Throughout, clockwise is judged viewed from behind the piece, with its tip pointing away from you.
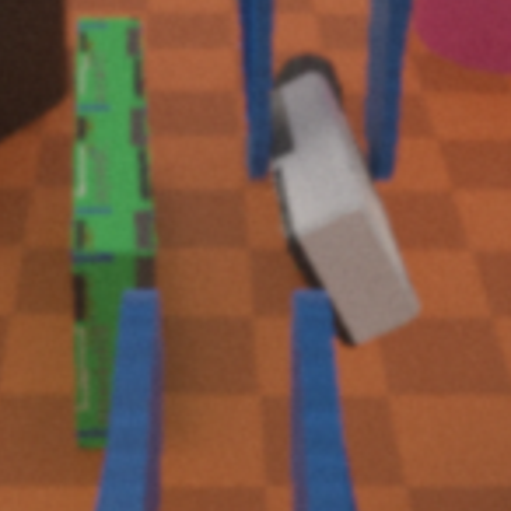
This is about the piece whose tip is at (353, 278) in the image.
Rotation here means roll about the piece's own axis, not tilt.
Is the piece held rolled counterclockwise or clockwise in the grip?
Clockwise
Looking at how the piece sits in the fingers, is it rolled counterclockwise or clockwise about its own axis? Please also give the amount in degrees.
29° clockwise
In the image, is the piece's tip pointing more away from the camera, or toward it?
Toward
